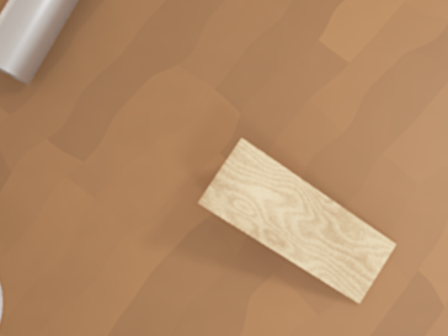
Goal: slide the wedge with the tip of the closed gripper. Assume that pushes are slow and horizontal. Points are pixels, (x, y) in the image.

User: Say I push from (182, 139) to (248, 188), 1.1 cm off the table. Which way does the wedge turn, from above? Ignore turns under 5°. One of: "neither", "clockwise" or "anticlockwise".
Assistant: neither

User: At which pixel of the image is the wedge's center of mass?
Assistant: (282, 212)

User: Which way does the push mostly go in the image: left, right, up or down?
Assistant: right
